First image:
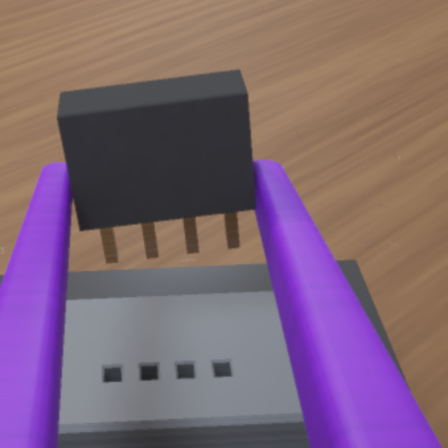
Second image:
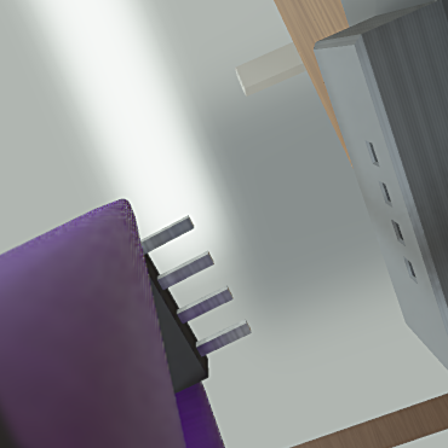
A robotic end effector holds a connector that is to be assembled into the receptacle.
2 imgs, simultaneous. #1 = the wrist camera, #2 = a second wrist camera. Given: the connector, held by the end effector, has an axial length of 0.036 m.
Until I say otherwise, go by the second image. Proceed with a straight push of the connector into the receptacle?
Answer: No. Tilt the connector's tail end 5° toward the top of the picture and 3° nearer to the camera, pivoting on its leading end. Move the connector 1.0 mm toward the bottom of the picture and 0.6 mm further from the camera. Then guide it straight in.
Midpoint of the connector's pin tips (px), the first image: (172, 251)
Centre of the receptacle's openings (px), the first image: (167, 370)
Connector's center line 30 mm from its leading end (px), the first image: (154, 121)
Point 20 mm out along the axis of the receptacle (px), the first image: (167, 302)
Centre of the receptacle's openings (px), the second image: (391, 213)
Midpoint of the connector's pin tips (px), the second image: (220, 274)
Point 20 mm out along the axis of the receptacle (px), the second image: (290, 253)
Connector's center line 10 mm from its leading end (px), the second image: (175, 297)
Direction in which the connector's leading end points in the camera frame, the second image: [0.87, -0.44, -0.20]
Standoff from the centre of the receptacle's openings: 33.8 mm
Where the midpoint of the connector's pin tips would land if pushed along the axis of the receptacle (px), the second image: (390, 208)
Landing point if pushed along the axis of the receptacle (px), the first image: (172, 371)
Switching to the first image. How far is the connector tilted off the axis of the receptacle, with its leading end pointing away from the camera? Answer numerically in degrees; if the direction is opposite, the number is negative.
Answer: -1
